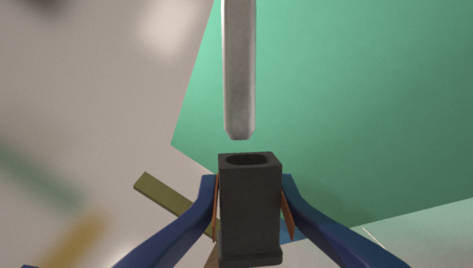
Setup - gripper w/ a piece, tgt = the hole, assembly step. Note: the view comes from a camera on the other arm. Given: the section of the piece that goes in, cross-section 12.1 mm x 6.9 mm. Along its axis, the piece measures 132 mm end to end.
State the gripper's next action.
Shift the piece 3.1 mm to the right. Then push it straight in.
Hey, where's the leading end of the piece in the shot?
x=239, y=138
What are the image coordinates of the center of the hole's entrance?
x=247, y=159
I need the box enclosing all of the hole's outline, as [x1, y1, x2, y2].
[225, 153, 270, 165]
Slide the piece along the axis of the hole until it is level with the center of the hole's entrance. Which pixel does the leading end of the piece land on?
x=239, y=157
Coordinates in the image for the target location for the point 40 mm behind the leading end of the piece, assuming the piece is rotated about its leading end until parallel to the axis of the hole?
x=239, y=27
